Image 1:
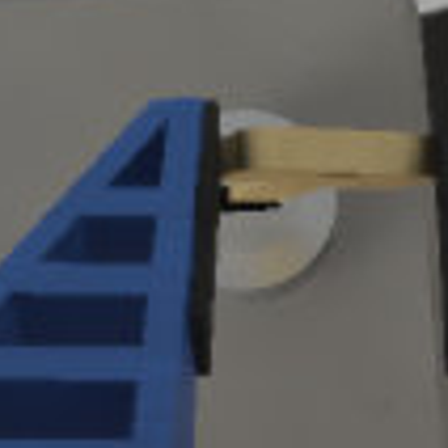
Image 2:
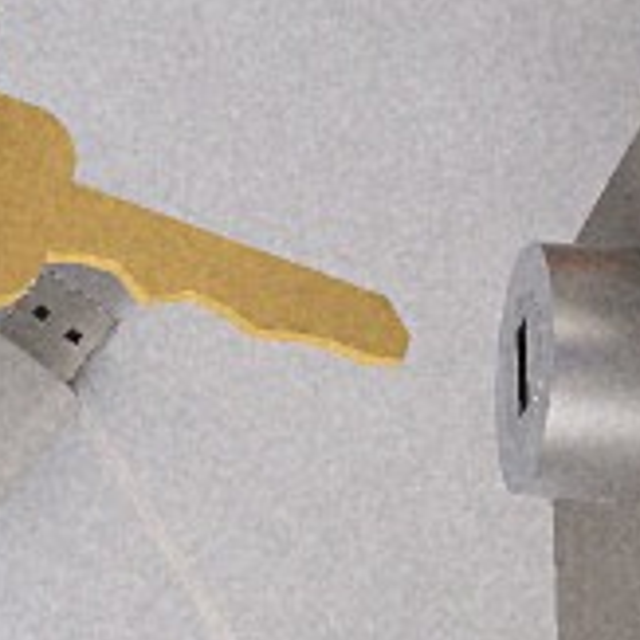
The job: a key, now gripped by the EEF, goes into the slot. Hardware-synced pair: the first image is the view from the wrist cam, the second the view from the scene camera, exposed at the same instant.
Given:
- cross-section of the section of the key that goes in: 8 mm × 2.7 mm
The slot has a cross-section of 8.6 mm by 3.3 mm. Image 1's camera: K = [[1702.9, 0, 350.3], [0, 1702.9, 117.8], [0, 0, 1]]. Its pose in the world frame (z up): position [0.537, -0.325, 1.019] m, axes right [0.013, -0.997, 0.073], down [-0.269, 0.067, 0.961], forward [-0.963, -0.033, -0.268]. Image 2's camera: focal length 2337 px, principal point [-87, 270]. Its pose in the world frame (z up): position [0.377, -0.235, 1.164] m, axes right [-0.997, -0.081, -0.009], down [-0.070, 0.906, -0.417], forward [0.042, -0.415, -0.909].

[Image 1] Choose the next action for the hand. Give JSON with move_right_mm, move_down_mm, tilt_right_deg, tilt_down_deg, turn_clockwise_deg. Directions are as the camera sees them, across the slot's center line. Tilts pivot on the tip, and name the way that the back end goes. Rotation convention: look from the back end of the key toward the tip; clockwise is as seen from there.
{"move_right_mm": -0.1, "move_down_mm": -1.4, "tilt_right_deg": -14, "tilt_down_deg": -9, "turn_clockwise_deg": -4}

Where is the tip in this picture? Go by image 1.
[241, 189]

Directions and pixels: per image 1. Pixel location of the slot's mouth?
[244, 198]

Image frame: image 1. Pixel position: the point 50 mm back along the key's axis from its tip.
[346, 152]

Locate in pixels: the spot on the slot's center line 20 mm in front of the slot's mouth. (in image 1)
[236, 158]

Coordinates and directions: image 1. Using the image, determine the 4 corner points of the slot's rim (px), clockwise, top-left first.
[209, 187], [278, 183], [280, 209], [211, 214]

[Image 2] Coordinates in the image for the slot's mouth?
[522, 367]

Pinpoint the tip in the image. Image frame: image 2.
[402, 352]

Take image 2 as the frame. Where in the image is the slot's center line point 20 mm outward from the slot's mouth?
[298, 351]

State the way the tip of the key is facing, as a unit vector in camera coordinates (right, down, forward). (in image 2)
[0.94, 0.34, 0.02]

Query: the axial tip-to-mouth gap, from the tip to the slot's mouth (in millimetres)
11.0 mm

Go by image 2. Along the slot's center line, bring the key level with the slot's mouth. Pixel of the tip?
[526, 361]

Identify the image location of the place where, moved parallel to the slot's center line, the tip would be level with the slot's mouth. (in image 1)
[245, 209]

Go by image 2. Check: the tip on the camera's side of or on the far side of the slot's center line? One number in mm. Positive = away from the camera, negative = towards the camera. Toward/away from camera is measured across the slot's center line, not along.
-1.3

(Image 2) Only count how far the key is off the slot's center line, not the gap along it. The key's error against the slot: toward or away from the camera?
Toward
